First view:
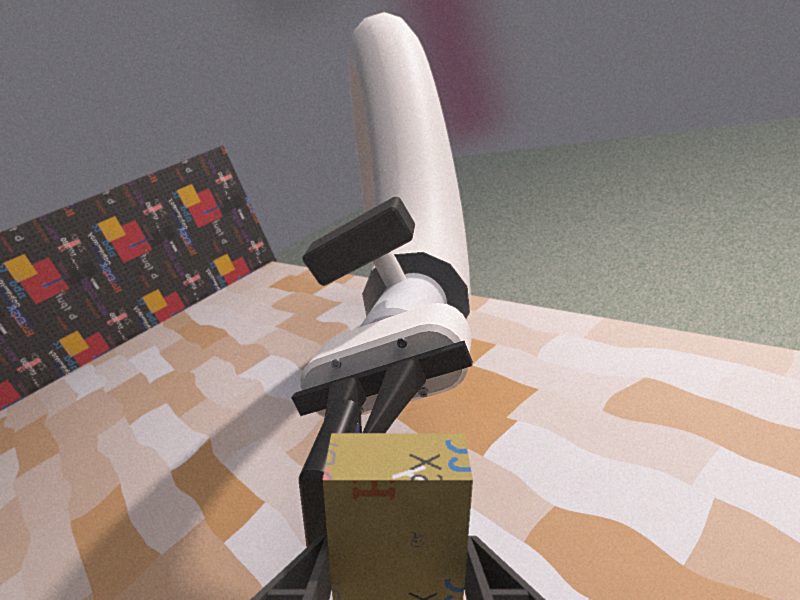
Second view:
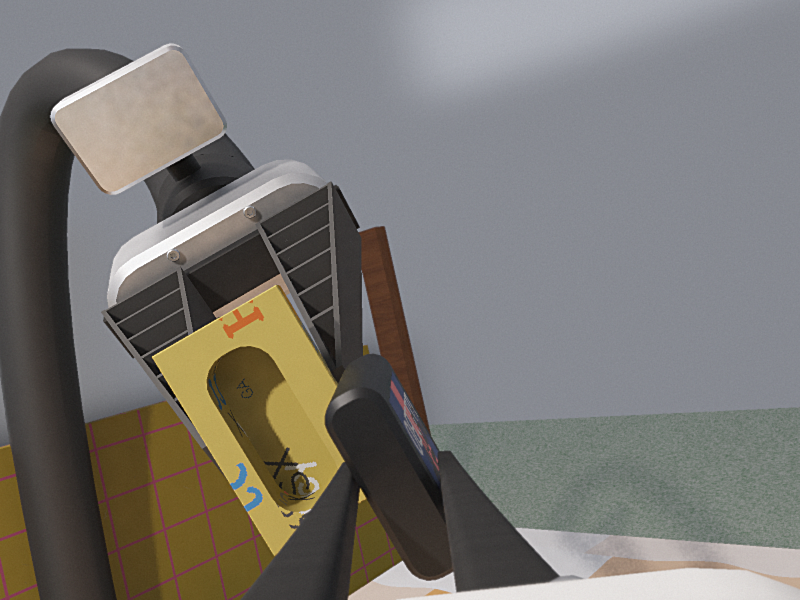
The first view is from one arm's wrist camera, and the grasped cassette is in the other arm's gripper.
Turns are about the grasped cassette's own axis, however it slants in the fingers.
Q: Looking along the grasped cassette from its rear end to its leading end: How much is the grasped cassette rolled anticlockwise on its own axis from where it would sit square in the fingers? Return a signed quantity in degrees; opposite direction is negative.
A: 23
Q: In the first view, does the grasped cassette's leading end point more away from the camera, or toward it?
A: Toward
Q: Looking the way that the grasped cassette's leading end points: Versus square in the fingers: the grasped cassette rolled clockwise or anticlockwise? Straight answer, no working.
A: Anticlockwise
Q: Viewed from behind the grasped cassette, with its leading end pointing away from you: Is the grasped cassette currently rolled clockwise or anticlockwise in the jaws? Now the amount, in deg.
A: 23 degrees anticlockwise
